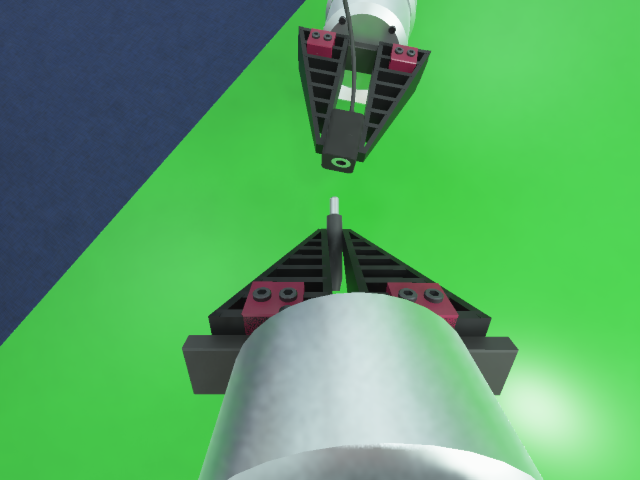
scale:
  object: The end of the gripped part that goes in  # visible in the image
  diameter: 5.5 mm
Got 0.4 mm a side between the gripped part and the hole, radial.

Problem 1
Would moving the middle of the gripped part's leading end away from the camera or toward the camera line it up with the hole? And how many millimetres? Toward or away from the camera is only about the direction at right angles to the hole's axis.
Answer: away, 1 mm
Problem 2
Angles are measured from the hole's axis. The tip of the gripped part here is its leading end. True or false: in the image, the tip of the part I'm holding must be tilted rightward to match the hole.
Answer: True
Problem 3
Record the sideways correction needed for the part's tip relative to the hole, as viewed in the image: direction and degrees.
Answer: Right, 11°
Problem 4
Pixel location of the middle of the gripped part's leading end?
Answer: x=334, y=197
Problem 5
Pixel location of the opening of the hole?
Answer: x=340, y=162
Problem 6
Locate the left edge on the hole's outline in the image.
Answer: x=335, y=161
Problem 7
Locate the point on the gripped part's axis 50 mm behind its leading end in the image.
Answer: x=334, y=285
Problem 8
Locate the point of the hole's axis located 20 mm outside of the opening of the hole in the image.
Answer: x=334, y=194
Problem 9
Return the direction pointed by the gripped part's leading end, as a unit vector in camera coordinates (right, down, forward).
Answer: [0.01, -0.98, 0.17]
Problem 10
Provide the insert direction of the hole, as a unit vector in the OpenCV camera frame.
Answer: [0.20, -0.96, 0.18]
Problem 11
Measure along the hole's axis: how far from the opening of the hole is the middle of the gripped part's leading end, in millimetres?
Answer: 22 mm
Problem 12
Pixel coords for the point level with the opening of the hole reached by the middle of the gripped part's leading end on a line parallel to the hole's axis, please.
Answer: x=341, y=162
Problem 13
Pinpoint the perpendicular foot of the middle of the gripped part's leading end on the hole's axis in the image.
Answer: x=333, y=198
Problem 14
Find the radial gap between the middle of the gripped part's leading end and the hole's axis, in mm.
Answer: 1 mm
